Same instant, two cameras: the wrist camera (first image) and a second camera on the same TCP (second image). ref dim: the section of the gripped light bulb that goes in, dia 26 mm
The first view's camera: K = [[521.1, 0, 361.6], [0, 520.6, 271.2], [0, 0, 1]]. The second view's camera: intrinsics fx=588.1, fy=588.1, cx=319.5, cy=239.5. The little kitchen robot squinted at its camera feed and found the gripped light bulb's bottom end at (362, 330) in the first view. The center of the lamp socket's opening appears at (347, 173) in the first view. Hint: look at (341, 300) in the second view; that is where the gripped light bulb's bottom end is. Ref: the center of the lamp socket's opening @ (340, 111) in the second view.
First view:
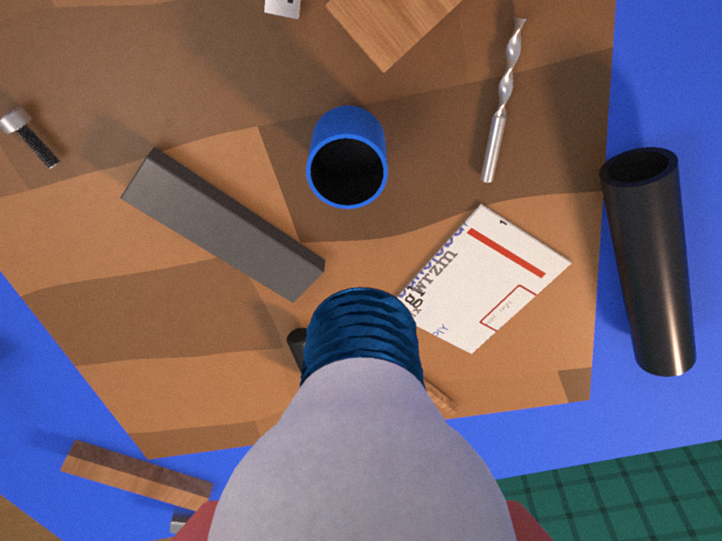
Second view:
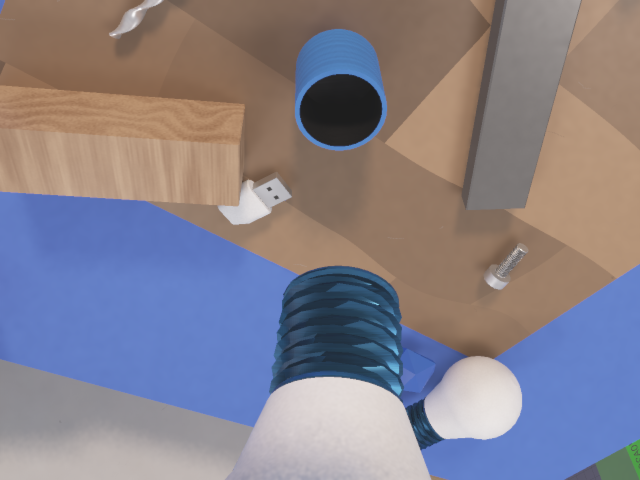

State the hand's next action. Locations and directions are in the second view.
Swing the gripped light bulb's tail end 5.2 degrees to the right and 3.9 degrees toward the viewer, pivoting on its leading end. Move the gripped light bulb 4 mm to the right and 4 mm away from the viewer. Then guide it straight in.
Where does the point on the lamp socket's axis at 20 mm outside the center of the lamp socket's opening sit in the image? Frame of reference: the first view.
(345, 199)
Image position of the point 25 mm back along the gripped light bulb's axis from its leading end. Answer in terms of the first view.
(362, 406)
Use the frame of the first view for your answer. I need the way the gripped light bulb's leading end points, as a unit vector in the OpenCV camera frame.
[0.00, -0.50, 0.87]
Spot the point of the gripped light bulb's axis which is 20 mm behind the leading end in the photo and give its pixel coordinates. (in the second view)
(336, 383)
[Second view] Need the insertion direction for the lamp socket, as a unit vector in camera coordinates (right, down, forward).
[-0.02, -0.68, 0.73]
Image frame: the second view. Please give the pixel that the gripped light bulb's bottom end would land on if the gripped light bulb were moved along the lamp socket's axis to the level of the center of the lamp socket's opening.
(329, 101)
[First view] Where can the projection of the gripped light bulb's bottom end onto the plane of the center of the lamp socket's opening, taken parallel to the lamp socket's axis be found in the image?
(362, 172)
